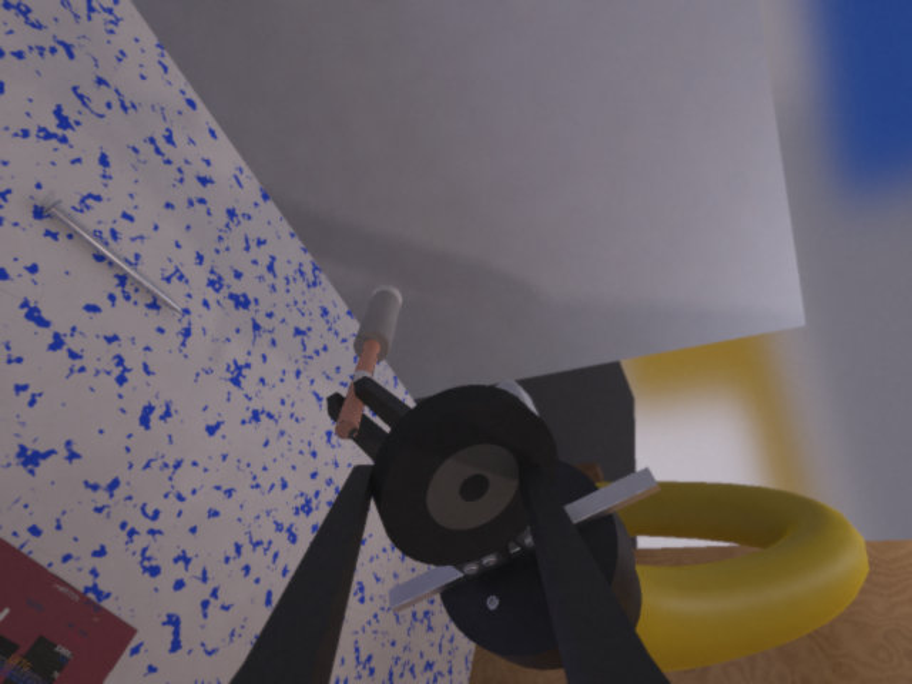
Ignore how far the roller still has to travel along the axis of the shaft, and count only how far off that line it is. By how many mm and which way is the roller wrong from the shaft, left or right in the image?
27.7 mm right
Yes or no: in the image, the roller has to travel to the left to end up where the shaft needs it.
Yes
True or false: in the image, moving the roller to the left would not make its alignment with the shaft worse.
True
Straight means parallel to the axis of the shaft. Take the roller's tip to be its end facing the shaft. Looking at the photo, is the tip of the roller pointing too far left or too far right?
It's pointing too far left.
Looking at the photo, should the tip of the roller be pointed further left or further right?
It should be pointed further right.
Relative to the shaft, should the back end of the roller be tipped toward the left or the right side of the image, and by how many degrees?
Toward the left side, 20 degrees
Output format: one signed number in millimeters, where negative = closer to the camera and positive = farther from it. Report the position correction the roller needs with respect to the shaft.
-1.2
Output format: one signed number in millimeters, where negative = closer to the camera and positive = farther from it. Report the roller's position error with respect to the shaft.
1.2
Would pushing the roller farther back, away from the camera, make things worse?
Yes
